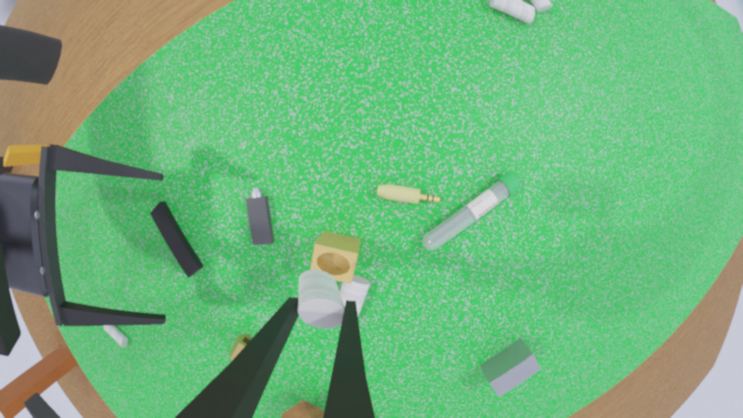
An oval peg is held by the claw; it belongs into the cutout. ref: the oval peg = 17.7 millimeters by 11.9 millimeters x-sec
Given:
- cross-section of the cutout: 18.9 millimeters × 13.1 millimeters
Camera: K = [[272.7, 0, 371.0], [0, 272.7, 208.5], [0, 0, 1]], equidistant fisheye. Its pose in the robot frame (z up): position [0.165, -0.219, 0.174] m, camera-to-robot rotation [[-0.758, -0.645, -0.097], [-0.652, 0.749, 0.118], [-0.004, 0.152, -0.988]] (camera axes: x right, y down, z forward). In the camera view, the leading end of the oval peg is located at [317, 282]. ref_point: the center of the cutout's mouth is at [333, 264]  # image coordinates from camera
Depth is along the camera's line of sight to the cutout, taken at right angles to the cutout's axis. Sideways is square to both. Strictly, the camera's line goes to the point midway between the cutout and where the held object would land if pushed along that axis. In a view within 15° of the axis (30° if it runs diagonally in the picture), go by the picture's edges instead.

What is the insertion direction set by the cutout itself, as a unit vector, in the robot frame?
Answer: [0.00, 0.00, -1.00]
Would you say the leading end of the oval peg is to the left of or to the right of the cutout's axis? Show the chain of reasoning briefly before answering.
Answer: Tip at [317, 282], cutout at [333, 264]
Gap along the axis ≈ 26.4 mm
Pushed straight in, it lands at [326, 262]
Its miss has a component of 6.6 px left
Scale that way ≈ 1.79 px/mm
Offset = 6.6 / 1.79 = 3.7 mm
Answer: Left
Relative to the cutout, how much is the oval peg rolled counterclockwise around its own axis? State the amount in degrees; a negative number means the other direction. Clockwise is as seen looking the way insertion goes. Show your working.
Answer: Across its tip, its midline runs from [299, 277] to [335, 285]
Matched to the cutout, that would run from [299, 279] to [335, 284]
So it's rolled about 4° clockwise
Answer: -4
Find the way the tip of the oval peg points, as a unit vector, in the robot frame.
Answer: [0.14, 0.21, -0.97]
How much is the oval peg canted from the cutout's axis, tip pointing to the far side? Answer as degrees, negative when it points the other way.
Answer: +9
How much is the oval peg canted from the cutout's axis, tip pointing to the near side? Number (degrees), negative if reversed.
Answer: -9
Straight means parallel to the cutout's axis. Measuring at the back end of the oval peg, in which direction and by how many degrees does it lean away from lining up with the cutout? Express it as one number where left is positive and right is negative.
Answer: -11°
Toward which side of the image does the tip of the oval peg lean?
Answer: Left
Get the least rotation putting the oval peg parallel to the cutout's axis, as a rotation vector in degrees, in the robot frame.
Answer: [-12, 8, 0]
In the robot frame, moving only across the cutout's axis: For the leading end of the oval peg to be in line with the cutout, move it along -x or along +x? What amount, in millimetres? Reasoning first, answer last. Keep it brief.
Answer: Move right ≈ 3.7 mm, along [-0.96, -0.28, 0.00]
Move to the far side ≈ -0.7 mm, along [-0.28, 0.96, 0.00]
x: 3.7 × -0.96 + -0.7 × -0.28 = -3.4 mm
Answer: -x, 3.4 mm
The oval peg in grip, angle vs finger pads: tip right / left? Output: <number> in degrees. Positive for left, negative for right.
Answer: +14
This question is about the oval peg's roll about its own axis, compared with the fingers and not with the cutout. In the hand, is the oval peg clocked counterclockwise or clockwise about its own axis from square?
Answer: Clockwise
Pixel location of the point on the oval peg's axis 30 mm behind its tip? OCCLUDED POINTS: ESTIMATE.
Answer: [322, 309]
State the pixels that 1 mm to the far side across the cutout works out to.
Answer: 1.6
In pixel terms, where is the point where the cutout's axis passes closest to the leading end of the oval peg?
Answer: [325, 284]
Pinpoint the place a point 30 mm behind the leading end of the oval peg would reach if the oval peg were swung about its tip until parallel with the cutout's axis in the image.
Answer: [302, 314]
